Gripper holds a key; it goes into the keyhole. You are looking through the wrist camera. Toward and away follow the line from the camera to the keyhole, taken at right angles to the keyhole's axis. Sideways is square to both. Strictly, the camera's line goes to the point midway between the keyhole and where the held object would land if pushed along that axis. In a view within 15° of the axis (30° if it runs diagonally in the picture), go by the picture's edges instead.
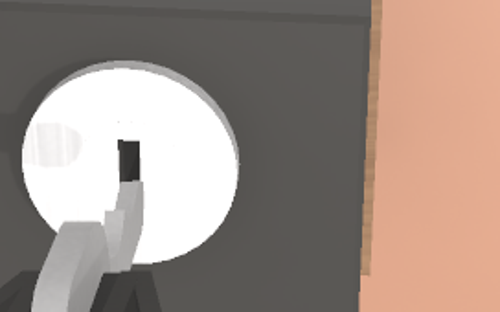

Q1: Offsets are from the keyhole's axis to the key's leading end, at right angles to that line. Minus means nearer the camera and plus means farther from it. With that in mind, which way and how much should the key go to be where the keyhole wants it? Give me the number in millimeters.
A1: +3 mm

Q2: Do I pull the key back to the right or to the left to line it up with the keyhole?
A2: left

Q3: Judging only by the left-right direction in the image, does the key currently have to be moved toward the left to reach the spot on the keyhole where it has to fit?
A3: Yes

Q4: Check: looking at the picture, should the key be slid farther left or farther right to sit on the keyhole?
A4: Farther left
